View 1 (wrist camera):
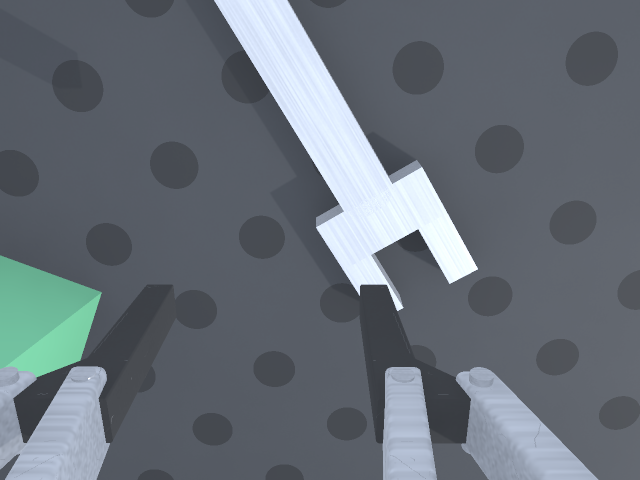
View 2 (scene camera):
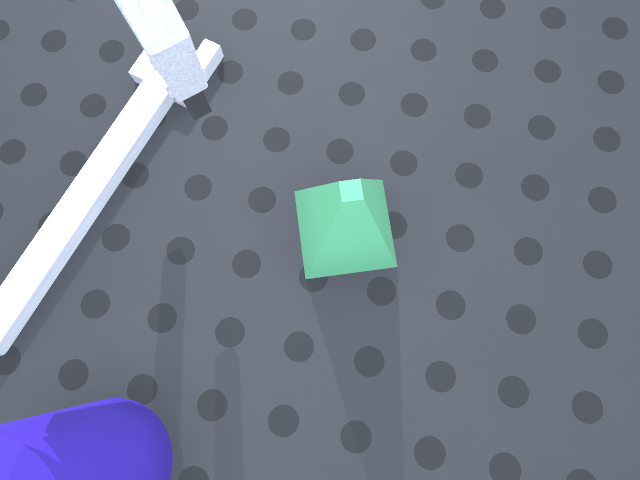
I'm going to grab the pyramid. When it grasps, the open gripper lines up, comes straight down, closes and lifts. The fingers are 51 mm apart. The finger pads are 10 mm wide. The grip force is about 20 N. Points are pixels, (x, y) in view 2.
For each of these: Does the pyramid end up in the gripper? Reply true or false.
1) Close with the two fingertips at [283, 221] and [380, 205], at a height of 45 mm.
true
